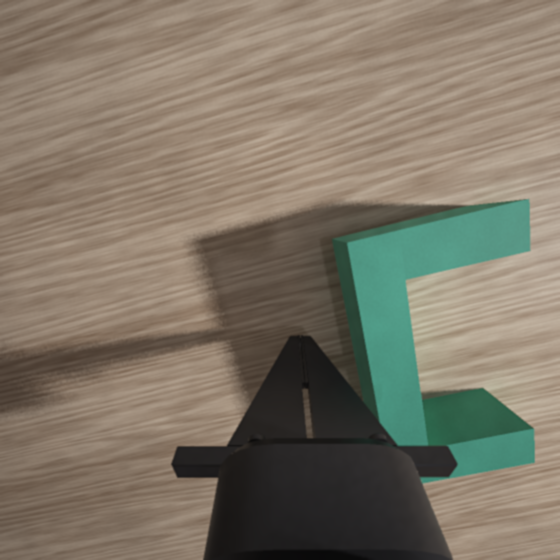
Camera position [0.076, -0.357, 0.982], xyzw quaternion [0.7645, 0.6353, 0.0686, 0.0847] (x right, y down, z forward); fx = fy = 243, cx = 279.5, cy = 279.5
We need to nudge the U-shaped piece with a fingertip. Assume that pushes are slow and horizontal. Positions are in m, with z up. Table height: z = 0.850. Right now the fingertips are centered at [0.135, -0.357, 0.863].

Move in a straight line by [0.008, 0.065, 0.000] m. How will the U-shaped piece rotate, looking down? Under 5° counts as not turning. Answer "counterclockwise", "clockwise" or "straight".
clockwise

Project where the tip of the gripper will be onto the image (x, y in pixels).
[424, 331]

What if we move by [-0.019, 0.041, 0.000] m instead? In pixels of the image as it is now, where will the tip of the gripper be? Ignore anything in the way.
[373, 290]

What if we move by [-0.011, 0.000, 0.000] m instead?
[296, 317]
